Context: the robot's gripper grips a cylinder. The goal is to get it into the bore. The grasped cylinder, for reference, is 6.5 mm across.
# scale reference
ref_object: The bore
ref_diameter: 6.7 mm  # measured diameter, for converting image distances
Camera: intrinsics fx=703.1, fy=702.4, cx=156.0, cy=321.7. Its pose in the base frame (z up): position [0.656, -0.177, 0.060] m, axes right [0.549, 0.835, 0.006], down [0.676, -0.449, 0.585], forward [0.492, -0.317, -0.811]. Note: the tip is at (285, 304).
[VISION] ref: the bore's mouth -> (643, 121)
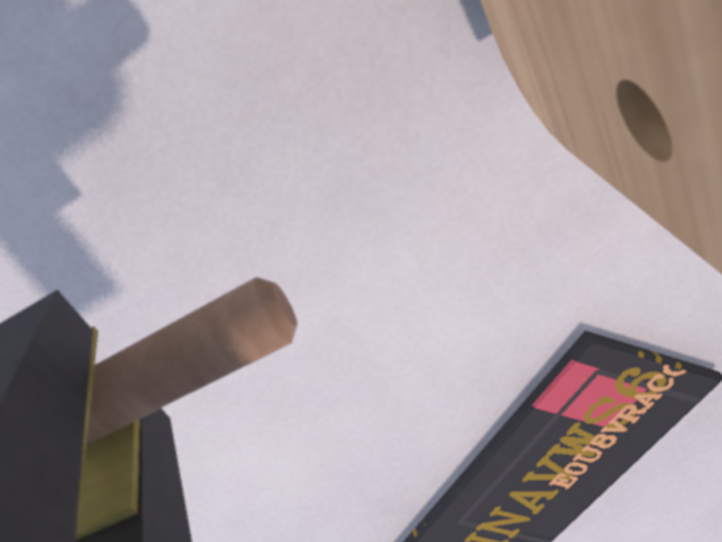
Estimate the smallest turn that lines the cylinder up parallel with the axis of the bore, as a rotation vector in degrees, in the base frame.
[-2, 0, -2]
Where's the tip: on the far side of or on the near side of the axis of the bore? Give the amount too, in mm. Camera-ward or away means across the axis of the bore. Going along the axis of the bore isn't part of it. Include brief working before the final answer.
Tip at (285, 304), bore at (643, 121)
Gap along the axis ≈ 28.8 mm
Pushed straight in, it lands at (643, 121)
Its miss has a component of 0.1 px to the near side
Scale that way ≈ 5.41 px/mm
Offset = 0.1 / 5.41 = 0.0 mm
Final answer: 0.0 mm
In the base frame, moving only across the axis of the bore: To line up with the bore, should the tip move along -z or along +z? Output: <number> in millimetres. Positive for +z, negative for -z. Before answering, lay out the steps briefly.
Move toward the bottom of the picture ≈ 0.0 mm, along [0.82, 0.00, 0.57]
Move to the far side ≈ 0.0 mm, along [0.57, 0.00, -0.82]
z: 0.0 × 0.57 + 0.0 × -0.82 = 0.0 mm
Final answer: 0.0
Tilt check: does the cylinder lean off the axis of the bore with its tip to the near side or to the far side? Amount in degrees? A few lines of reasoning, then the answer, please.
If it were straight, the cylinder would be seen about 99° from end-on
It's seen about 102° from end-on
Its back end leans 102 - 99 = 3° to the far side, so its tip points to the near side
Final answer: 3° to the near side
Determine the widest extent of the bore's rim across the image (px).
93
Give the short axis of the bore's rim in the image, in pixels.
36
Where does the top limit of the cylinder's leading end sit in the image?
(273, 282)
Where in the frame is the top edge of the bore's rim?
(620, 80)
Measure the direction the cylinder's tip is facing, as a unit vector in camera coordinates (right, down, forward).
[0.81, -0.45, -0.37]
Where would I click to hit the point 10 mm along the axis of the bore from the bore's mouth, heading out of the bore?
(504, 191)
